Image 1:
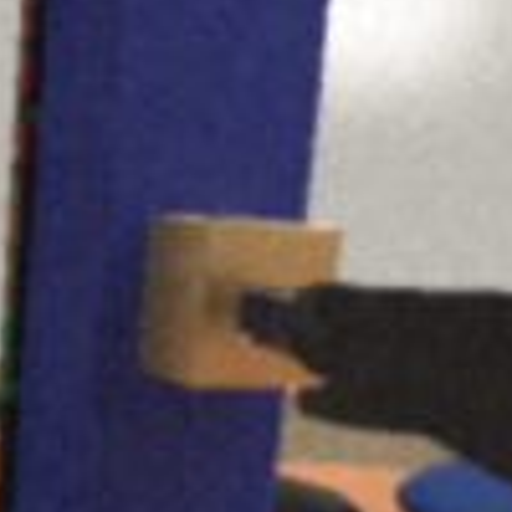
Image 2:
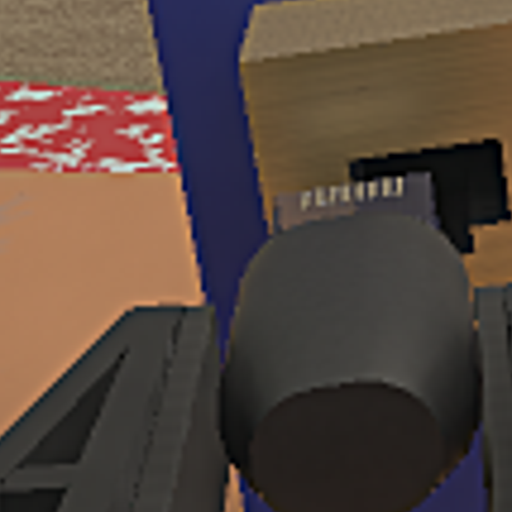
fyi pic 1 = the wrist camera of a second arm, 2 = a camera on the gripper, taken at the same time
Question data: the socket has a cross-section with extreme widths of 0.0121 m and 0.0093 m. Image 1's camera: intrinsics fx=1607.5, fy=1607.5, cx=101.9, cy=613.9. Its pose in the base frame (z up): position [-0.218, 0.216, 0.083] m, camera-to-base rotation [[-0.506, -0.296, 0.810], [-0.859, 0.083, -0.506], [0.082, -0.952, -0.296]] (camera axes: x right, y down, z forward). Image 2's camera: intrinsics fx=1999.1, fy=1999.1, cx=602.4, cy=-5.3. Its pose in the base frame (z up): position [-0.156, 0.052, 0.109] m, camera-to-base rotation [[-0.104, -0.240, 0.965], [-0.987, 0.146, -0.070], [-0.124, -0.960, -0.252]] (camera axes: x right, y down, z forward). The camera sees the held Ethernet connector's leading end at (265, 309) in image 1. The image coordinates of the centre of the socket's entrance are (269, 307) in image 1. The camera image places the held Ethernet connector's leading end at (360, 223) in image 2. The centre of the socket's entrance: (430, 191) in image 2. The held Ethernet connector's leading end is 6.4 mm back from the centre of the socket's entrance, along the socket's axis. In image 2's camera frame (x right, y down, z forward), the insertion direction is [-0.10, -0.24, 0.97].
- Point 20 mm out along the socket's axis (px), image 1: (346, 326)
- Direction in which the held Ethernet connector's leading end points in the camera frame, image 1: [-0.50, -0.30, 0.81]
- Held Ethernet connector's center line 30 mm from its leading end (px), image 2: (350, 395)
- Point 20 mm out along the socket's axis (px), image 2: (434, 287)
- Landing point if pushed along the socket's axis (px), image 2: (361, 195)
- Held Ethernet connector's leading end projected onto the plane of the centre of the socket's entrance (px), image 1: (242, 304)

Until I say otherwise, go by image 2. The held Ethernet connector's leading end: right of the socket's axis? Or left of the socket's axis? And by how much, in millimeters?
Left, 5.4 mm

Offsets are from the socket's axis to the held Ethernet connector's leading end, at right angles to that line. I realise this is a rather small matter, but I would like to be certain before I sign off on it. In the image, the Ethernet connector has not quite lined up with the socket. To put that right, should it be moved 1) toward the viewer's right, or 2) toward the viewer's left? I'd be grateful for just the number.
1

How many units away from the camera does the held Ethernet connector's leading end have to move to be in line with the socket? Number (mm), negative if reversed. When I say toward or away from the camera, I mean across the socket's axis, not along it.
-0.3

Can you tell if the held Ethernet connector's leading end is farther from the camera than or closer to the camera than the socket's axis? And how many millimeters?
Farther, 0.3 mm

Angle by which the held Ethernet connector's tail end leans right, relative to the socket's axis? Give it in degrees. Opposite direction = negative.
0

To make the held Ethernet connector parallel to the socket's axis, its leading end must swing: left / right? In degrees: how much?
0°
